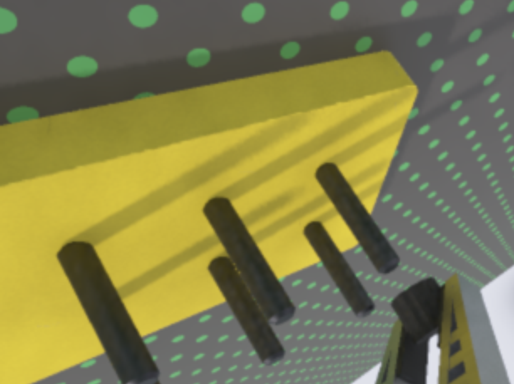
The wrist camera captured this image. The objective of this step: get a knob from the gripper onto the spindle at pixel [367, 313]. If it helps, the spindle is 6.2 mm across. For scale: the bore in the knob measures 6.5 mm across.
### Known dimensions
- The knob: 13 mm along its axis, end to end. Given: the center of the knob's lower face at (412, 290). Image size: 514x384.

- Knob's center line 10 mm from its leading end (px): (430, 320)
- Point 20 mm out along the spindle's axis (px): (406, 372)
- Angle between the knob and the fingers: 47.1°
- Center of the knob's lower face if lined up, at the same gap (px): (371, 319)
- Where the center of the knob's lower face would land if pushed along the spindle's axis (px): (408, 285)
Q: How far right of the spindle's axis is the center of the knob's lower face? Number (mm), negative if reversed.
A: 14.0
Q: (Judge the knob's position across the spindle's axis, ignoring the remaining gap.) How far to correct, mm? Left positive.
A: 14.0 mm
